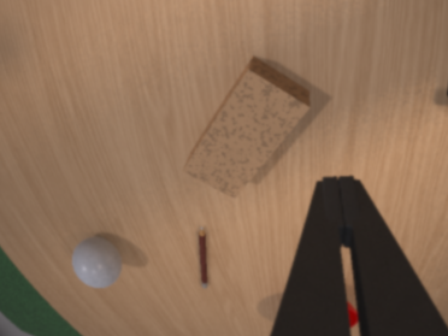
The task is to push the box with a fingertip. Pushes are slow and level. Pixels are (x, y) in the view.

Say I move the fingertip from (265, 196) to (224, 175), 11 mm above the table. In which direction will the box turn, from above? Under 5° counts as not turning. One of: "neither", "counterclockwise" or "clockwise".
clockwise
